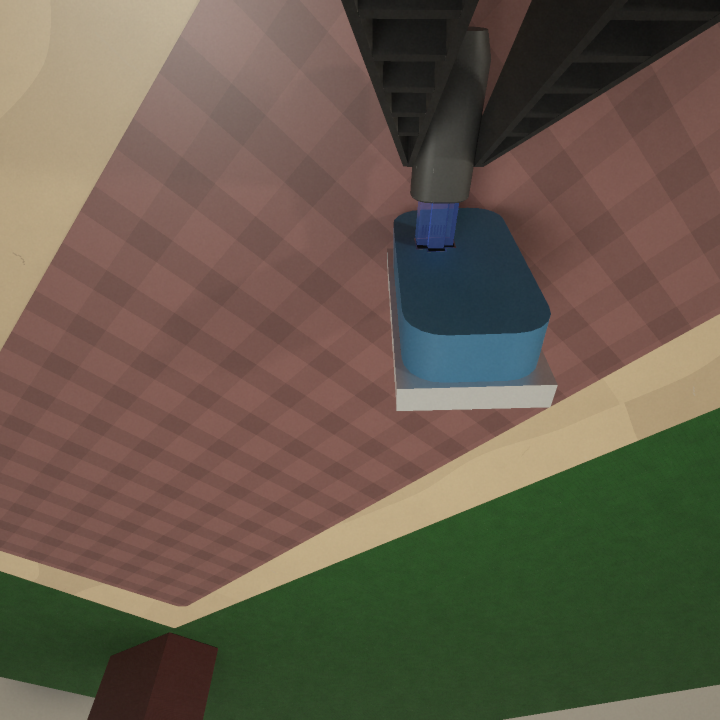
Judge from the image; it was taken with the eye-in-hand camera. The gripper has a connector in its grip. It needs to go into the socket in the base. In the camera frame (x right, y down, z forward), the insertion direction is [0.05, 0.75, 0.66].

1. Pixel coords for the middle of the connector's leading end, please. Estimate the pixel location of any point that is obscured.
[433, 240]

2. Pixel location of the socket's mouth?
[434, 243]

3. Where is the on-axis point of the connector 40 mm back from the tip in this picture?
[449, 104]

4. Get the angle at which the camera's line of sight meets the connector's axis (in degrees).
64°

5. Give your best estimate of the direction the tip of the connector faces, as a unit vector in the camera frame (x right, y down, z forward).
[0.00, 0.75, 0.66]

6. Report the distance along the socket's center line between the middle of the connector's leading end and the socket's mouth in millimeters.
0.5 mm

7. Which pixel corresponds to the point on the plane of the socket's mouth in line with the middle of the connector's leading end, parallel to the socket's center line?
[433, 242]

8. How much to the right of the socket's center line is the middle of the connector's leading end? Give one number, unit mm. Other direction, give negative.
-0.4

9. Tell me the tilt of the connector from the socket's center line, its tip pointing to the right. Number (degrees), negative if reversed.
-3

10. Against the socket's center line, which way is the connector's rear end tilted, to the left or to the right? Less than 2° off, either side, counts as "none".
right
